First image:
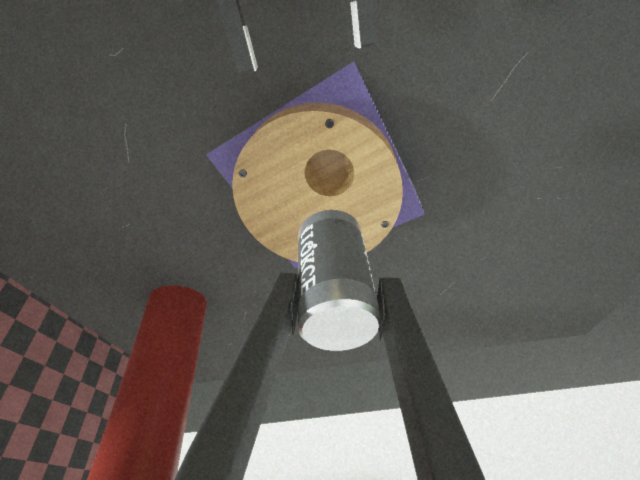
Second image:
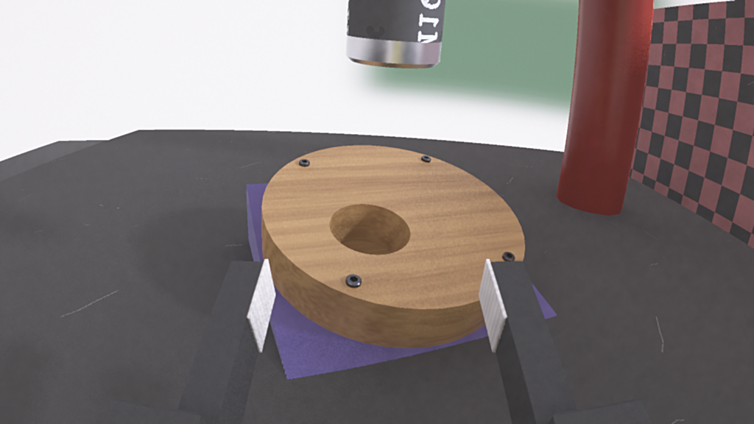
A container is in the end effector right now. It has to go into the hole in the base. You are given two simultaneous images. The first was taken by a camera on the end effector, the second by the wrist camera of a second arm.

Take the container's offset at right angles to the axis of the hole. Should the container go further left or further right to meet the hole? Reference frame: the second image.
right

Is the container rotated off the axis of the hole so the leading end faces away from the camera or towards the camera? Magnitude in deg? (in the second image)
6° towards

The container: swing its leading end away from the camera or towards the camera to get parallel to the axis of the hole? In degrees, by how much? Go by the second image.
6° away

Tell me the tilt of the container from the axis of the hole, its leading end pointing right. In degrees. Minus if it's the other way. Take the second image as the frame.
6

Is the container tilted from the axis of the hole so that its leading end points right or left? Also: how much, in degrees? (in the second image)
6° right

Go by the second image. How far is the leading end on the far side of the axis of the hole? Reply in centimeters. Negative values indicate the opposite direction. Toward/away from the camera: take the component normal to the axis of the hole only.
0.35

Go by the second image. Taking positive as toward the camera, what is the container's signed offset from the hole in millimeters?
-3.5 mm

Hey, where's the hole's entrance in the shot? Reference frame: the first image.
[329, 173]

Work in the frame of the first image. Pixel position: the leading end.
[329, 233]

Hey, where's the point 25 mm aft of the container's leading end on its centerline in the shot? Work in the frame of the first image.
[332, 261]

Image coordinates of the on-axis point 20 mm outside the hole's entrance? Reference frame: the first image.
[328, 184]

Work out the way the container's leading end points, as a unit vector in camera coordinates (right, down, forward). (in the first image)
[-0.05, -0.65, 0.76]

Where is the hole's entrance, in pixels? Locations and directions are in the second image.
[370, 227]

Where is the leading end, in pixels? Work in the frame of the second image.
[392, 61]

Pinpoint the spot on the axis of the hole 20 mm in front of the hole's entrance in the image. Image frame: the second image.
[376, 194]

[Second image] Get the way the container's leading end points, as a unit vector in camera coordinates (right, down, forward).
[-0.06, 0.88, 0.47]

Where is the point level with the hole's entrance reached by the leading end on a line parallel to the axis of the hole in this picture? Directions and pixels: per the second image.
[363, 222]

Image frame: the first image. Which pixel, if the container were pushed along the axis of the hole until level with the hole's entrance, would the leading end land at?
[334, 177]
